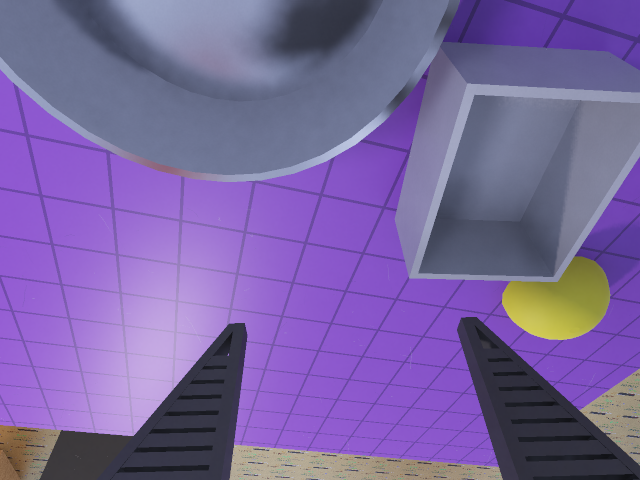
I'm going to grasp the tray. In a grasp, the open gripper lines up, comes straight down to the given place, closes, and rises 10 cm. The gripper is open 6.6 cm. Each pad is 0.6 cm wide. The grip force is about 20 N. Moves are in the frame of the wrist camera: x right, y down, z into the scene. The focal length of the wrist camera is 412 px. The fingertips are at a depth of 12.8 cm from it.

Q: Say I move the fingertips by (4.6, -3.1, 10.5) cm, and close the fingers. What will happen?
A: It's held firmly, and lifts cleanly.

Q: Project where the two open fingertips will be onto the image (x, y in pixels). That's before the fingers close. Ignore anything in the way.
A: (361, 233) and (478, 230)

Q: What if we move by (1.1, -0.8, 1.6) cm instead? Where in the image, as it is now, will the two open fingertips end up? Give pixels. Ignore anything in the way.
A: (285, 295) and (474, 290)

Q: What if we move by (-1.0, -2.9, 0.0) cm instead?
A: (214, 235) and (427, 229)
